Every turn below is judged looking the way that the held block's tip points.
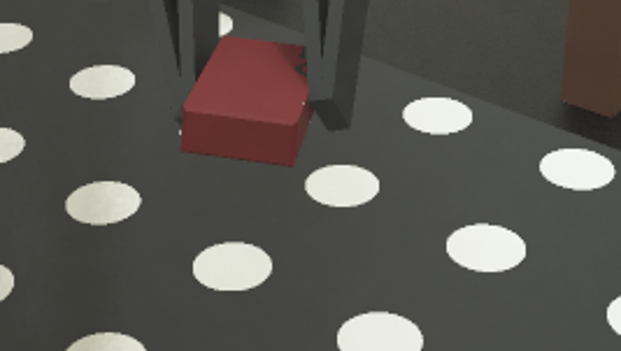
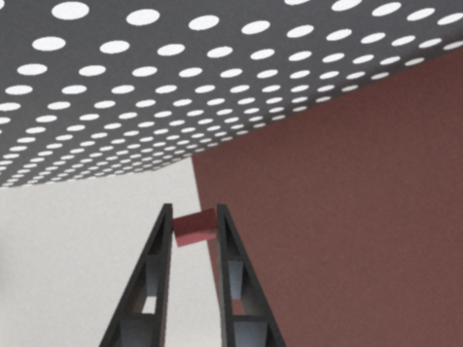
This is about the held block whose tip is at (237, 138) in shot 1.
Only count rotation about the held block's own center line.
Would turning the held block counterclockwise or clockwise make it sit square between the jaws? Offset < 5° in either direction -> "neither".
clockwise
